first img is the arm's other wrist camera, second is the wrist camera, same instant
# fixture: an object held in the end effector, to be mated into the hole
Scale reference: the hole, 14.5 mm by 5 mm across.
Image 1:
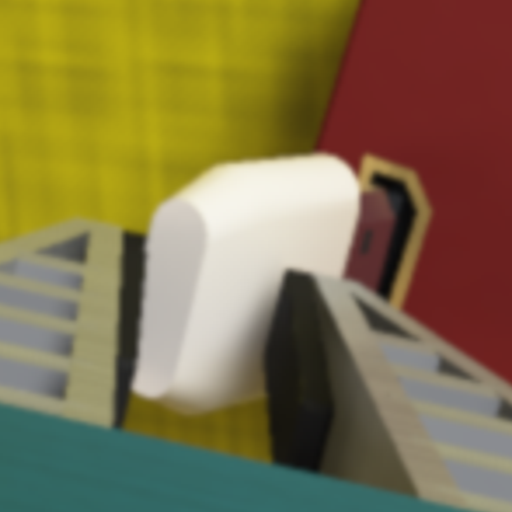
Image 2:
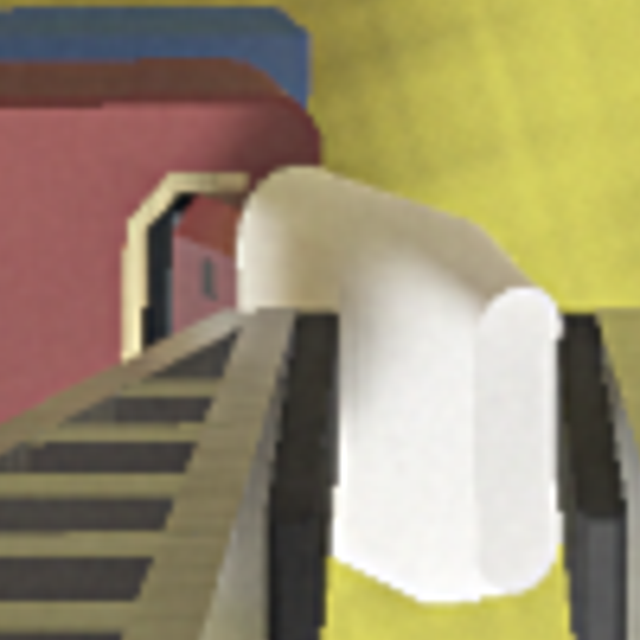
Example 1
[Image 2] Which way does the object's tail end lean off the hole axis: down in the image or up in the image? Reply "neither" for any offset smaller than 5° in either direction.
neither

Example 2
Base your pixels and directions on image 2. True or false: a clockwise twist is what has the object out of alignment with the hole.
False

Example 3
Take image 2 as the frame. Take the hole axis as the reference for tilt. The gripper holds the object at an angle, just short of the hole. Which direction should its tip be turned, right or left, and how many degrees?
Right, 20.5 degrees

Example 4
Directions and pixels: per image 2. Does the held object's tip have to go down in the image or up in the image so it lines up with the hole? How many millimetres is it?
Down, 0.6 mm
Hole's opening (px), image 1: (376, 253)
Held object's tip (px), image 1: (361, 262)
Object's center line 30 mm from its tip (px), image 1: (164, 298)
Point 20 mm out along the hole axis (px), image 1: (330, 305)
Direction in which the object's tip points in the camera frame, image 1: [0.58, 0.02, 0.81]
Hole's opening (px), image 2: (183, 311)
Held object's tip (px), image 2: (203, 308)
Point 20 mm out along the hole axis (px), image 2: (257, 412)
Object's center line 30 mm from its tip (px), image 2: (516, 440)
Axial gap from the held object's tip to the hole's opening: 1.9 mm
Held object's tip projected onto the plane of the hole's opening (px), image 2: (197, 300)
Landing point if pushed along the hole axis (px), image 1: (365, 257)

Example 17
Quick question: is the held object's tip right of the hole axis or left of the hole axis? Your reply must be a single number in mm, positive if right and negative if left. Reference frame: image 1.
-0.9
